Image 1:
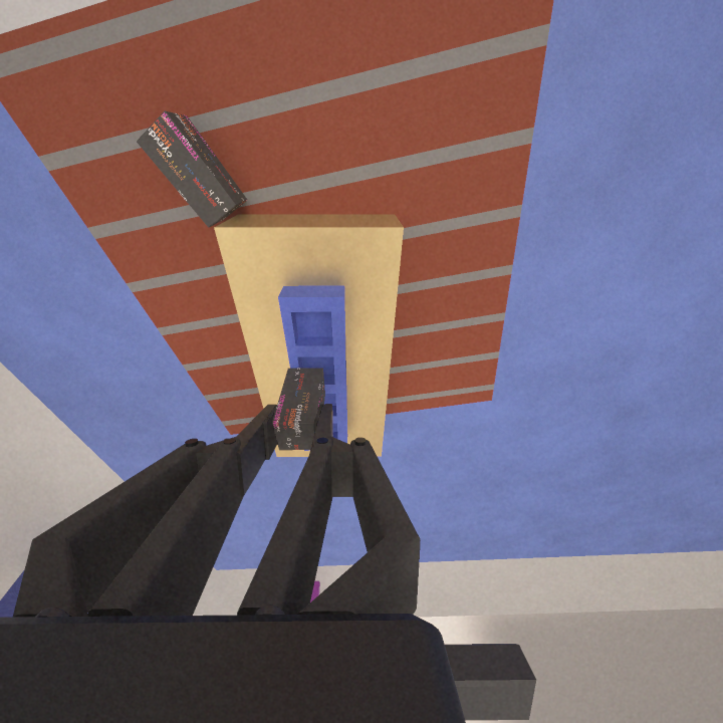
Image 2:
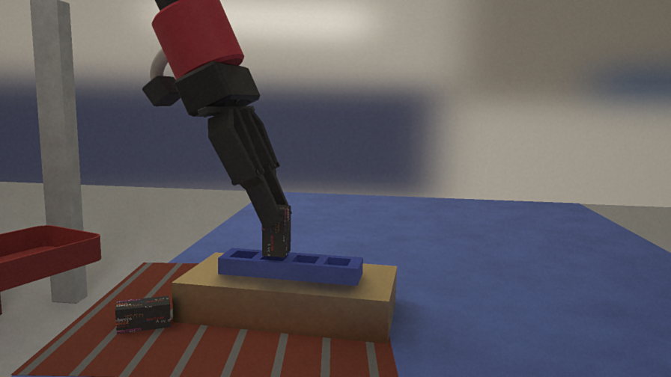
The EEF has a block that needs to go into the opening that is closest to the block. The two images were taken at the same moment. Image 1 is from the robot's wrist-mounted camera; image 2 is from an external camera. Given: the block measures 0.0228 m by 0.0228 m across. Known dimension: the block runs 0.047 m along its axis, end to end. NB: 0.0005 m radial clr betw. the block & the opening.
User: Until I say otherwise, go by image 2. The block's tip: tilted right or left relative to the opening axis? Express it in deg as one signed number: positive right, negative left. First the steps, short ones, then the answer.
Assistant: Tip at x=276, y=253
20 mm back along its center line: x=276, y=234
If it were straight, that would be at x=276, y=234
The difference has a component of 0.0 px left
At about 1.02 px/mm, that's 0.0 / 1.02 = 0.0 mm
Its back end leans asin(0.0 / 20) = 0° that way
=> 0

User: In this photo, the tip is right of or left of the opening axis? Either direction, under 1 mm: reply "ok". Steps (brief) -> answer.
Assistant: Tip at x=276, y=253, opening at x=274, y=256
Gap along the axis ≈ 5.6 mm
Pushed straight in, it lands at x=276, y=258
Its miss has a component of 1.9 px right
Scale that way ≈ 1.0 px/mm
Offset = 1.9 / 1.0 = 1.9 mm
=> right

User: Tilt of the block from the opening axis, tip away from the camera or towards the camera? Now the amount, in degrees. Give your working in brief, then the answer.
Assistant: If it were straight, the block would be seen about 73° from end-on
It's seen about 73° from end-on
Its back end leans 73 - 73 = 0°
=> 0°

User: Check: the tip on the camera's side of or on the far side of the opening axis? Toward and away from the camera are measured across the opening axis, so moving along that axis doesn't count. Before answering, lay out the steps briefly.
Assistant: Image 2: tip at x=276, y=253, opening at x=274, y=256
Image 1: tip at x=307, y=380, opening at x=317, y=371
Let g be the gap along the axis, d the offset away from image 2's camera, and s the offset to the right in image 2
s ≈ 1.9 mm
In image 2 it looks 3.3 mm out along the axis: 0.96 g + 0.29 d = 3.3
In image 1 it looks -5.3 mm across the axis (right is positive): 0.88 d + 0.47 s = -5.3
Solving: g = 5.6 mm, d = -7.0 mm
=> camera's side
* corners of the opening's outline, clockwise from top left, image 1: x=297, y=357, x=333, y=356, x=335, y=384, x=301, y=384
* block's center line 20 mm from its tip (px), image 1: x=303, y=401
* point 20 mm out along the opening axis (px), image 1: x=313, y=391
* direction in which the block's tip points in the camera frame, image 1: [-0.01, -0.60, 0.80]
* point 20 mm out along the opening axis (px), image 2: x=274, y=237
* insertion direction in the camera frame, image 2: [-0.02, 0.99, 0.17]
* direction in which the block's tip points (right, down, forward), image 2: [-0.02, 0.99, 0.17]
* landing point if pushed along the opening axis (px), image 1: x=308, y=375

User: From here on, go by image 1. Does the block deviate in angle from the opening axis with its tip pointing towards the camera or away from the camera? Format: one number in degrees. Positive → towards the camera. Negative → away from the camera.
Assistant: 0
